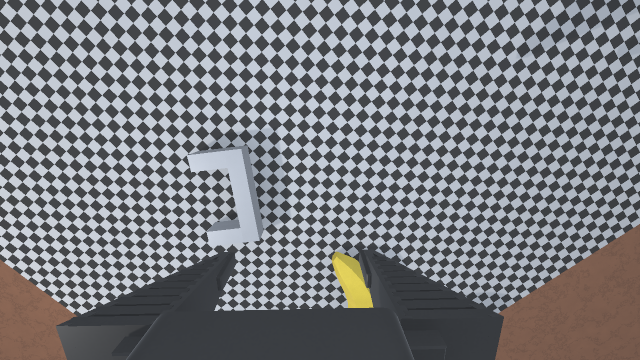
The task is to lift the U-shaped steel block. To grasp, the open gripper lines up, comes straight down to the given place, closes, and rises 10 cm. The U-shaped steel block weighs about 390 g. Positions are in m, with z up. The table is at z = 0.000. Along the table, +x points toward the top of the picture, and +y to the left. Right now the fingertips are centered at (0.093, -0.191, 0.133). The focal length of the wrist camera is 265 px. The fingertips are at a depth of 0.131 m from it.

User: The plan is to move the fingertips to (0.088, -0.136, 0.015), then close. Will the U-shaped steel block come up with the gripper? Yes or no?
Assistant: Yes

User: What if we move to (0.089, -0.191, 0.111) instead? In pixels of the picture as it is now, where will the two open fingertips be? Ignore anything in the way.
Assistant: (247, 242) and (352, 240)

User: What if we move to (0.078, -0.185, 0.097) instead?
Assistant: (245, 248) and (340, 246)

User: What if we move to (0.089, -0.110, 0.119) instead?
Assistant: (95, 250) and (208, 248)
